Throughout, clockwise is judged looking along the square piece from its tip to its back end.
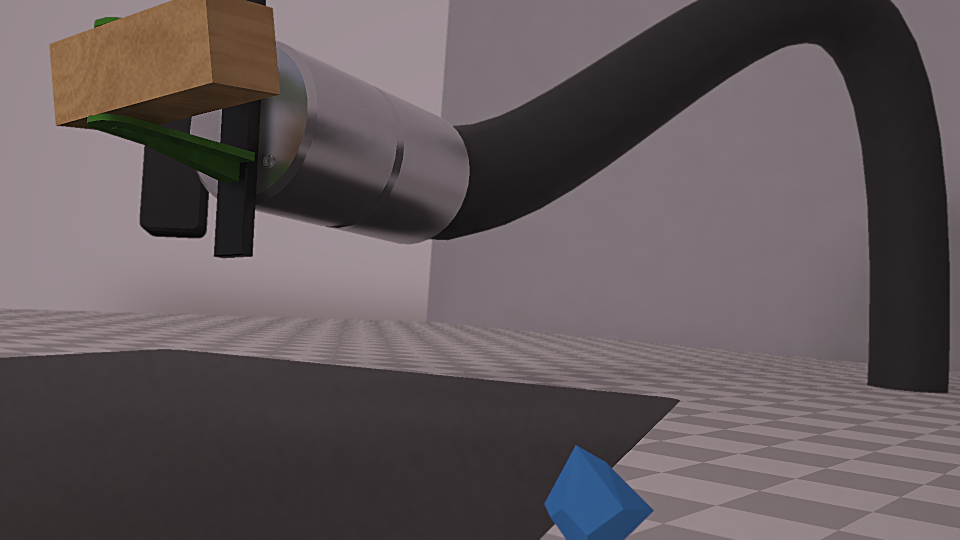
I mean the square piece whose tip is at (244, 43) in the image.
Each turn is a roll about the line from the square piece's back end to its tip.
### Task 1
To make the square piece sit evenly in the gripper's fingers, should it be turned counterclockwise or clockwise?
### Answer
Clockwise

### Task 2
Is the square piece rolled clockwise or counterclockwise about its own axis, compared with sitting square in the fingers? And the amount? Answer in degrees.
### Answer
Counterclockwise, 8 deg
